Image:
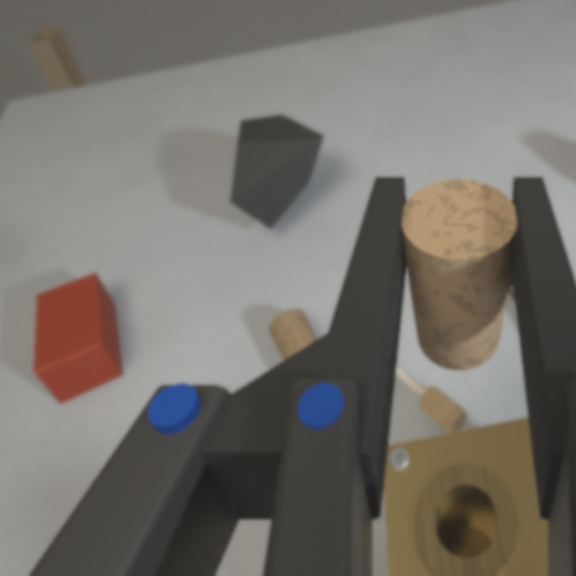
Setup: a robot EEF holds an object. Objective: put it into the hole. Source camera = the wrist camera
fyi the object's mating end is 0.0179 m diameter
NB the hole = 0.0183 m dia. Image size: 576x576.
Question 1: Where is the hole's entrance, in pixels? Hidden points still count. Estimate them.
(466, 519)
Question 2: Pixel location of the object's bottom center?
(458, 332)
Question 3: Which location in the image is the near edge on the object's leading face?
(461, 370)
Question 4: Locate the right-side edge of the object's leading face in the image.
(500, 330)
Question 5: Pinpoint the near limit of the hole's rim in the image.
(468, 558)
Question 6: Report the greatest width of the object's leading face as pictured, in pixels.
83 px
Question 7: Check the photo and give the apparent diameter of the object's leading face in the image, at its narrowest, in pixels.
72 px
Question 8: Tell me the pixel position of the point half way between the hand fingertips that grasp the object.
(459, 212)
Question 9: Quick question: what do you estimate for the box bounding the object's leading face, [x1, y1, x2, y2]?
[417, 298, 500, 370]
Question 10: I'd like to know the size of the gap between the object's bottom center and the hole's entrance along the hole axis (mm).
88 mm
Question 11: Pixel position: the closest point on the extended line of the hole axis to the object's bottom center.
(454, 329)
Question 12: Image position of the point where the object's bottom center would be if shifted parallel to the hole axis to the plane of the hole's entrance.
(469, 522)
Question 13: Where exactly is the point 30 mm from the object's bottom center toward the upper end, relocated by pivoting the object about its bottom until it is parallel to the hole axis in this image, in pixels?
(452, 218)
